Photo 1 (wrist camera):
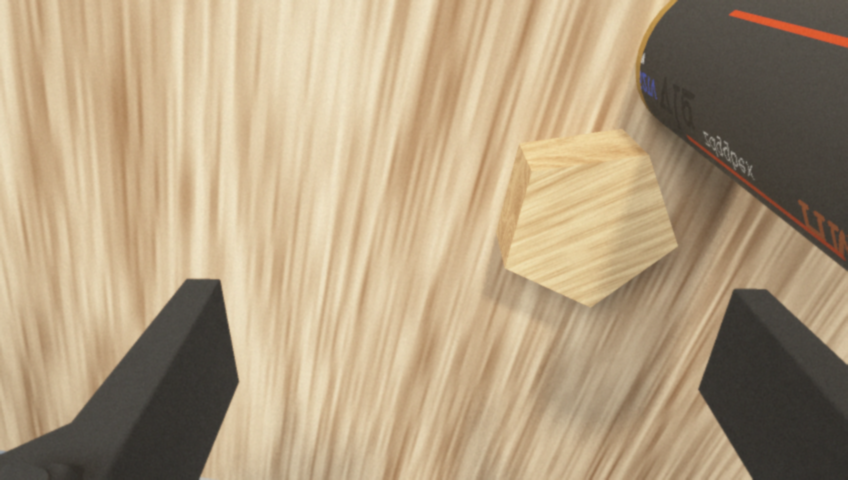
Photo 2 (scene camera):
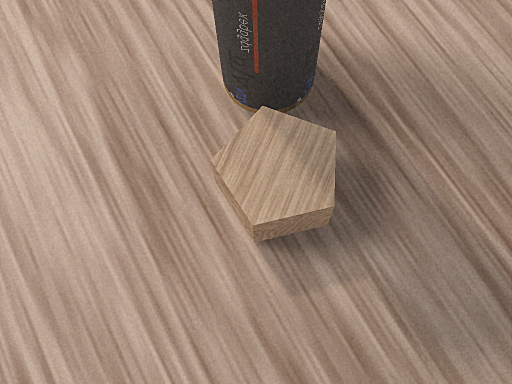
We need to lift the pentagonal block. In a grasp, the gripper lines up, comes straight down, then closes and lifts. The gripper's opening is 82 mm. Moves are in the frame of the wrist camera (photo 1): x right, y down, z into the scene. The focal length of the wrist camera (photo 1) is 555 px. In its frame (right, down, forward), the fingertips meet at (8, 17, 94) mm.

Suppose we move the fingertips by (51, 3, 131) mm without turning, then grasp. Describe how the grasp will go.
It slips out as the fingers close.

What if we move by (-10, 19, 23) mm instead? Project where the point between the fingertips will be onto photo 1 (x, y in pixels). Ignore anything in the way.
(416, 411)

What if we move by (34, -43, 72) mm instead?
(566, 151)

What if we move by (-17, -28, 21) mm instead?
(383, 182)

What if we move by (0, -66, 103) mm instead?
(447, 100)
